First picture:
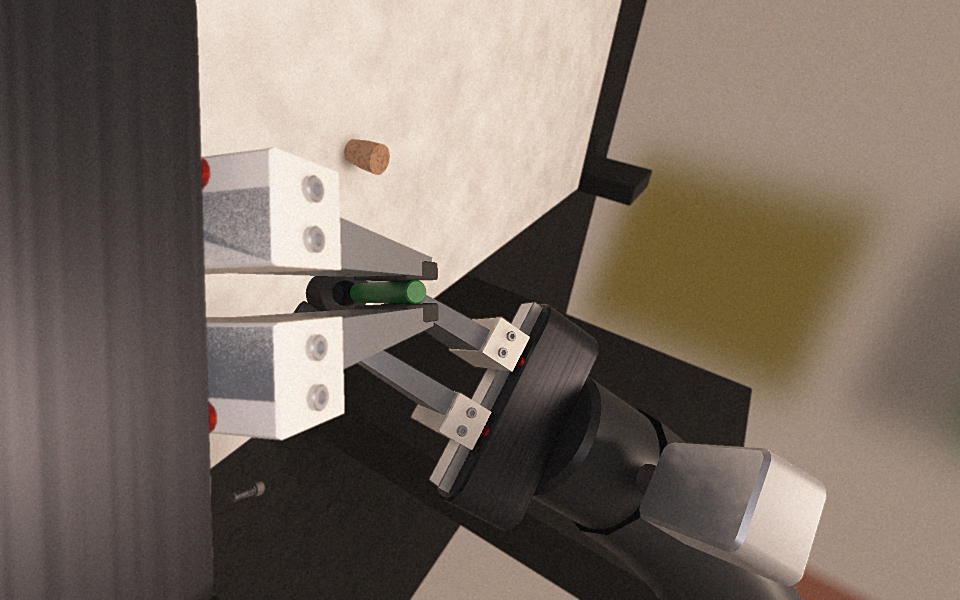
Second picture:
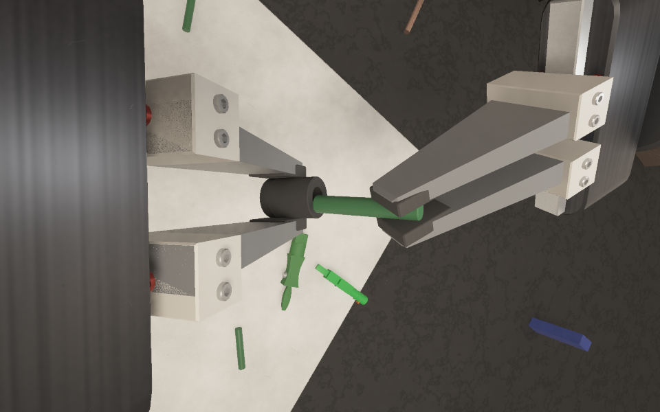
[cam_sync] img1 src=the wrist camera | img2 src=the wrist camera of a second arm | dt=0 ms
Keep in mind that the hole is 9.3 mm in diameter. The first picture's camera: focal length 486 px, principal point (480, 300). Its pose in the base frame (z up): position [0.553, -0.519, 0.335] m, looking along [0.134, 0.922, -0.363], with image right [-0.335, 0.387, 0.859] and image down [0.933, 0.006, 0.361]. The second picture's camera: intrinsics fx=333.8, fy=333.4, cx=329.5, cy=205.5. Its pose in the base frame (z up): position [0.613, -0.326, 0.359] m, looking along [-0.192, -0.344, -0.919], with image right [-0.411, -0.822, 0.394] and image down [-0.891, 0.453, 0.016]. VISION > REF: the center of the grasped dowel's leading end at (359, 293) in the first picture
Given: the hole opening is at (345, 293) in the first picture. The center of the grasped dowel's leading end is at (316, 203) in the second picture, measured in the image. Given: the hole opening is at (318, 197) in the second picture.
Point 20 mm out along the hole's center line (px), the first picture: (362, 292)
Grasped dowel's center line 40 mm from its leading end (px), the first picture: (411, 292)
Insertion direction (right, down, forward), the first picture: [-0.52, 0.00, 0.85]
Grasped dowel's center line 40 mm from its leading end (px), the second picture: (412, 209)
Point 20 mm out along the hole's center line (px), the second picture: (362, 197)
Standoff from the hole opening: 2 mm
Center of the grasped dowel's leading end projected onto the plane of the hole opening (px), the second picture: (313, 203)
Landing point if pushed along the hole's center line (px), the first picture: (357, 293)

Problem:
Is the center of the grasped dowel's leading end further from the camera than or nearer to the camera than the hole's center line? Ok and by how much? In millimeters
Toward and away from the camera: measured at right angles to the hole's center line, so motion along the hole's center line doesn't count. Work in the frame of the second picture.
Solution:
Nearer, 4 mm

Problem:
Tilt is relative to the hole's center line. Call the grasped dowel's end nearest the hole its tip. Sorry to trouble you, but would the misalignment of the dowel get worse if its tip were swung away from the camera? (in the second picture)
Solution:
Yes

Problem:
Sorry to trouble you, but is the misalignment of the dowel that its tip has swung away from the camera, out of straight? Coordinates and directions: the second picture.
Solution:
Yes
